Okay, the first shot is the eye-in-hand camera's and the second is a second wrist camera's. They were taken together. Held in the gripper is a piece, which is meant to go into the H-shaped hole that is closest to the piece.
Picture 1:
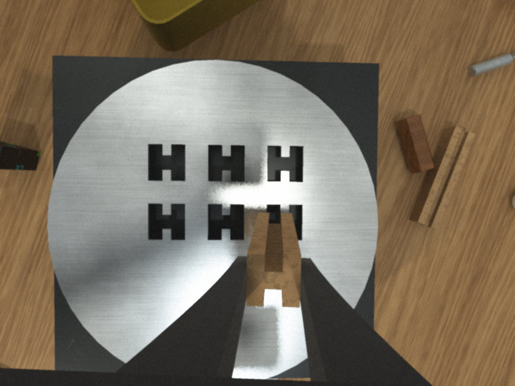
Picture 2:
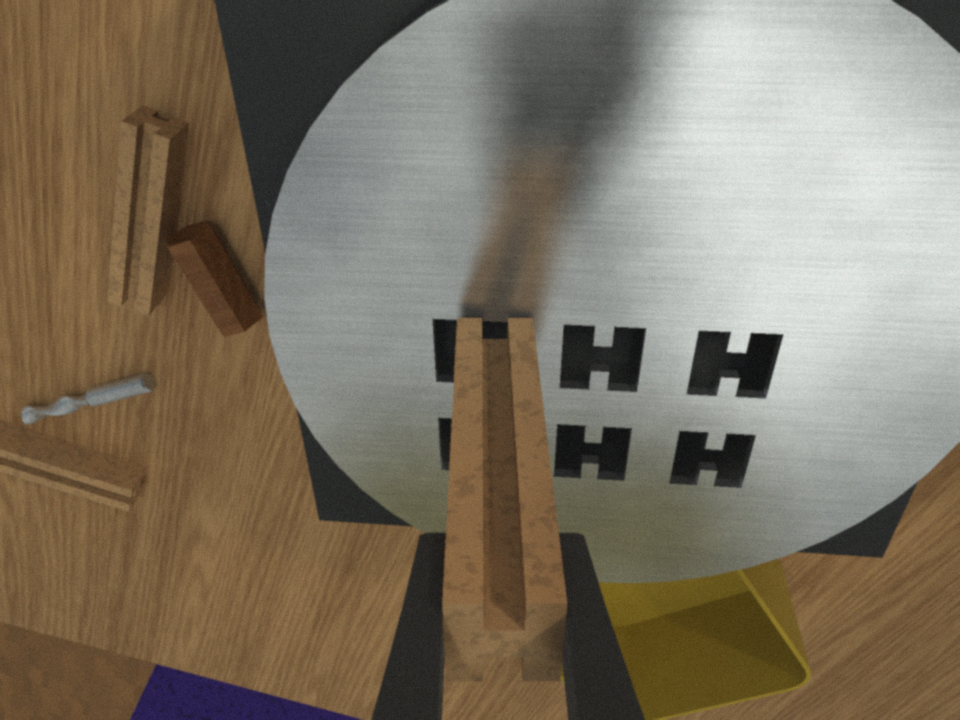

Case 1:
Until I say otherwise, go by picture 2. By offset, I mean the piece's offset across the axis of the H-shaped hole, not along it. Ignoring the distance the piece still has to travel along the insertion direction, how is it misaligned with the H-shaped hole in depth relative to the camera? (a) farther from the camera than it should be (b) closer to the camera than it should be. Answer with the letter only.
b
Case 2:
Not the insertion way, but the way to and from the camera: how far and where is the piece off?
4.7 mm too close to the camera
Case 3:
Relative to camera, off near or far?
Near
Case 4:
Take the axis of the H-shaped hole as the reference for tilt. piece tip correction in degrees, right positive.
5
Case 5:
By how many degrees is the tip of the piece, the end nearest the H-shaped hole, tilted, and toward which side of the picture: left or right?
5° to the left
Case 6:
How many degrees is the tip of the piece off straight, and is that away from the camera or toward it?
5°, away from the camera
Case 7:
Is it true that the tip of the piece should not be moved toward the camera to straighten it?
No
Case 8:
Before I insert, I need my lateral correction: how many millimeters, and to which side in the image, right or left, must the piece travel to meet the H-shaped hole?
5.9 mm, left
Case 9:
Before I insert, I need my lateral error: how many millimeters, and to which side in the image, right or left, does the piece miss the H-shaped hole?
5.9 mm, right
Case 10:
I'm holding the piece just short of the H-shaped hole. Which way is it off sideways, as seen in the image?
Right.
